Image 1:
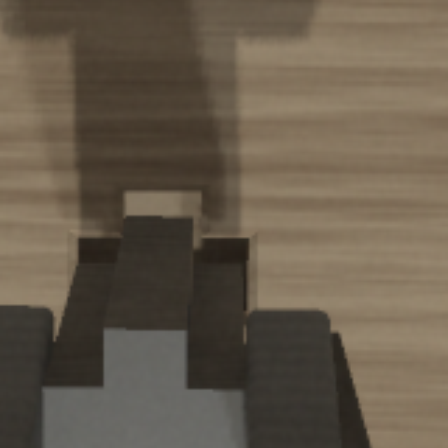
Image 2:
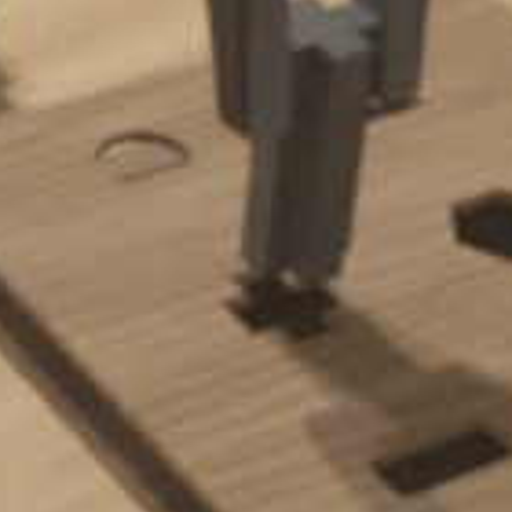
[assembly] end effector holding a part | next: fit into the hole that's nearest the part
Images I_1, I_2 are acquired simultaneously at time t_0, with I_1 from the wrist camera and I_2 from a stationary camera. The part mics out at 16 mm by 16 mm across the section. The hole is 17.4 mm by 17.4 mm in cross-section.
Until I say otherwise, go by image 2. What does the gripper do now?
It's lined up and straight, so slide it straight in.
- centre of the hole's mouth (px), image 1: (162, 277)
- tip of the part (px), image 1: (159, 296)
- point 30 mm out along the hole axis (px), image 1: (152, 360)
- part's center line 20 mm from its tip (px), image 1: (153, 354)
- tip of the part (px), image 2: (294, 254)
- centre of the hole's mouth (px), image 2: (287, 301)
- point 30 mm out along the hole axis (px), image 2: (306, 140)
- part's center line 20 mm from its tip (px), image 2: (307, 146)
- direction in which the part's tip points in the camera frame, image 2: [-0.04, 0.71, 0.70]
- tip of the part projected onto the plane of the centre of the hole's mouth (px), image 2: (288, 302)
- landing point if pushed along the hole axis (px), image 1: (162, 273)
